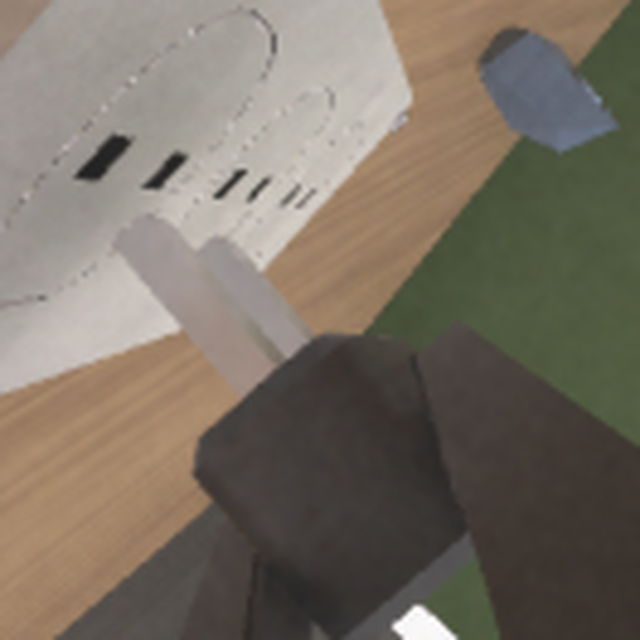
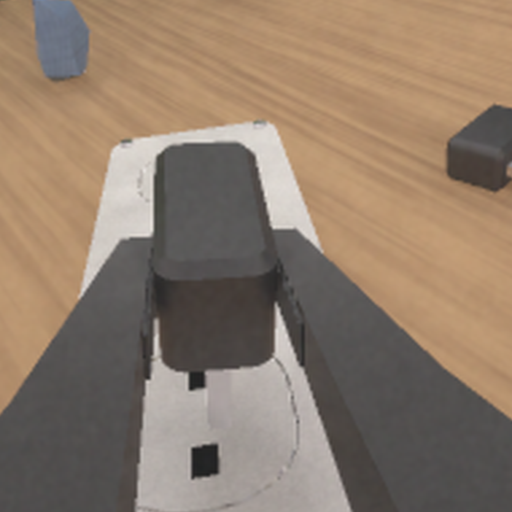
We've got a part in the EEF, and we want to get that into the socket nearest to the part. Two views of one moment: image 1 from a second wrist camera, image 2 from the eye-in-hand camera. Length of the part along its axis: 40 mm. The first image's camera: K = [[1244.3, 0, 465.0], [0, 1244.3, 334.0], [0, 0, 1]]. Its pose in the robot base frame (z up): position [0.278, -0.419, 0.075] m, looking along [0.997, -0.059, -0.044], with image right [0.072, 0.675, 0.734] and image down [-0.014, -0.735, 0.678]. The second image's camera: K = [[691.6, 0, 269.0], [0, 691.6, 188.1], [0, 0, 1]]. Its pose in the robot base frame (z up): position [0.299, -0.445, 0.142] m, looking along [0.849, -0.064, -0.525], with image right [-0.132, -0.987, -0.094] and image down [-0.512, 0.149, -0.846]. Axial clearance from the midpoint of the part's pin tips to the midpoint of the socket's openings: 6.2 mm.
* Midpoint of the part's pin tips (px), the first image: [177, 238]
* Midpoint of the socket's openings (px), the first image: [138, 165]
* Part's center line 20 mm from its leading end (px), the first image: [310, 395]
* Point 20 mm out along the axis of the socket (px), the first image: [300, 311]
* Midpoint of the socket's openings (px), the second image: [202, 415]
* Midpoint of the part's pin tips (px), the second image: [214, 369]
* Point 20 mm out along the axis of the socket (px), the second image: [186, 330]
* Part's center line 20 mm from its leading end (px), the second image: [212, 290]
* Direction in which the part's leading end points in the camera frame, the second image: [-0.02, 0.85, 0.53]
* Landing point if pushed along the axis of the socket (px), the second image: [219, 394]
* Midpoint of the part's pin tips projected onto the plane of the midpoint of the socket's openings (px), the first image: [128, 194]
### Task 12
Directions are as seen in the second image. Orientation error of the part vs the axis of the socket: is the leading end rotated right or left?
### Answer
Left
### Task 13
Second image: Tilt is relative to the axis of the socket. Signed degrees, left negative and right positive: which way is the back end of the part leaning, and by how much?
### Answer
+6°
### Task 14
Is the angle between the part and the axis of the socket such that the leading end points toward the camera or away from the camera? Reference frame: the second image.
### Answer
Away
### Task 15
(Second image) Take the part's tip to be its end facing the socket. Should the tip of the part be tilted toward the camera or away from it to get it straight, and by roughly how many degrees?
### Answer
Toward the camera, 8°
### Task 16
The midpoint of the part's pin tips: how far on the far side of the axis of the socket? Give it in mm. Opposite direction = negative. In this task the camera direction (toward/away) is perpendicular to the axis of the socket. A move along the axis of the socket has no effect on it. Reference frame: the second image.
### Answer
4.7
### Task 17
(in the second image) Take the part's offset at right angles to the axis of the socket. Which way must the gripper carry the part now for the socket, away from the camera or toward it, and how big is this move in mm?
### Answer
Toward the camera, 4.7 mm.
